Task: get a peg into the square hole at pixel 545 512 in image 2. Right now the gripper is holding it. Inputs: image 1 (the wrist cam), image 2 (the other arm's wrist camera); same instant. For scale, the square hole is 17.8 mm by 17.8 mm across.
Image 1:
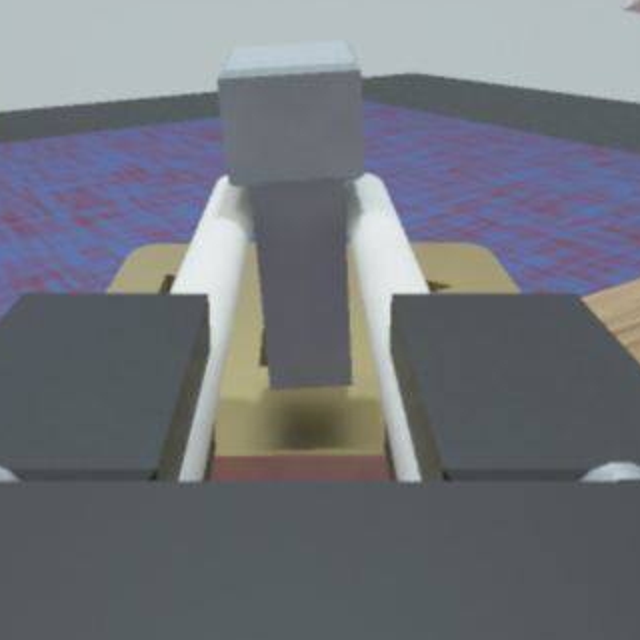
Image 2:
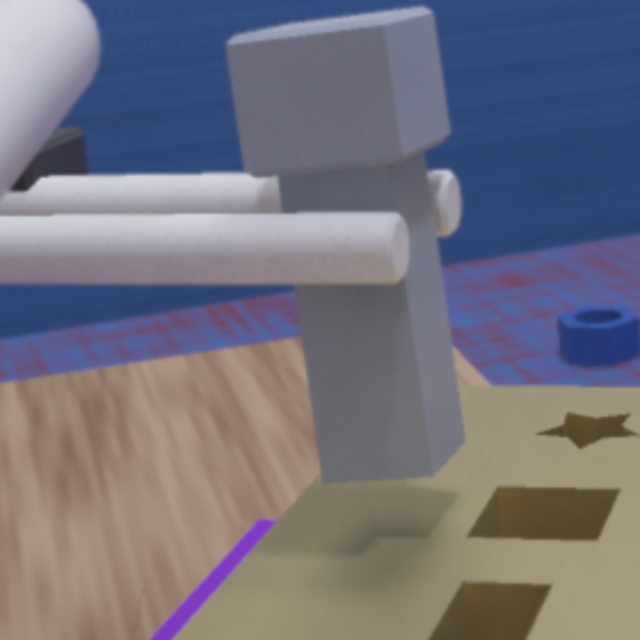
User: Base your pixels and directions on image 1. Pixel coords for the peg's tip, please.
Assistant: (310, 363)
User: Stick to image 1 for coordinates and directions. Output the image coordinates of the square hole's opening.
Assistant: (299, 346)
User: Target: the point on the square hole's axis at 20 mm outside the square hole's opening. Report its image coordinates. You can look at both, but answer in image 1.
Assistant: (299, 266)
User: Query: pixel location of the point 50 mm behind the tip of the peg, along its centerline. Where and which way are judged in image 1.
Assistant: (293, 119)
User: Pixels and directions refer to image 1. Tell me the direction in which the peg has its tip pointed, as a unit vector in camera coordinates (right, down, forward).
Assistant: [0.06, 0.92, 0.38]
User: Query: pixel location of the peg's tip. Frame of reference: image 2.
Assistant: (395, 462)
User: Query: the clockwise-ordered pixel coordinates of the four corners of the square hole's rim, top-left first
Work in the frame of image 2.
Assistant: (497, 486), (621, 489), (597, 541), (465, 537)
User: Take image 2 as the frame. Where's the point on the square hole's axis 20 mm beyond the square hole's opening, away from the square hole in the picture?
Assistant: (535, 371)
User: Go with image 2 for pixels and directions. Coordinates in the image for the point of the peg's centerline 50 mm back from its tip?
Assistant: (343, 101)
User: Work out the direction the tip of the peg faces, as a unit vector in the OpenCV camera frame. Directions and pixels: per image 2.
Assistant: [0.14, 0.99, 0.06]
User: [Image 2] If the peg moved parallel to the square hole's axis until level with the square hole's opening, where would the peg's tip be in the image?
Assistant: (400, 514)
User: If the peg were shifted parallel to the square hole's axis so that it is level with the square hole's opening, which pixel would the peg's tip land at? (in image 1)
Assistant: (310, 396)
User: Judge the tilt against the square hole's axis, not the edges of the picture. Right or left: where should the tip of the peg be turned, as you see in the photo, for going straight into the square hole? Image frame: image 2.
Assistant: left
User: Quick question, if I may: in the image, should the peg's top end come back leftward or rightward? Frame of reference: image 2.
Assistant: It should come back 4° rightward.
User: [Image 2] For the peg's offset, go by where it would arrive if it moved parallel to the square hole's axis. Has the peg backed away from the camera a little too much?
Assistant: Yes
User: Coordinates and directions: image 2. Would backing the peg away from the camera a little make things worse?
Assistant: Yes
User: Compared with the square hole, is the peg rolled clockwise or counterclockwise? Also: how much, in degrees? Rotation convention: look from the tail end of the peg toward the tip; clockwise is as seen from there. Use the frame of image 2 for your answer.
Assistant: clockwise, 1°
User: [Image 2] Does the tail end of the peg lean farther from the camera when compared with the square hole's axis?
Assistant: yes
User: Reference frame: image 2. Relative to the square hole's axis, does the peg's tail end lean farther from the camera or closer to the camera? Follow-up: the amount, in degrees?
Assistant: farther, 5°
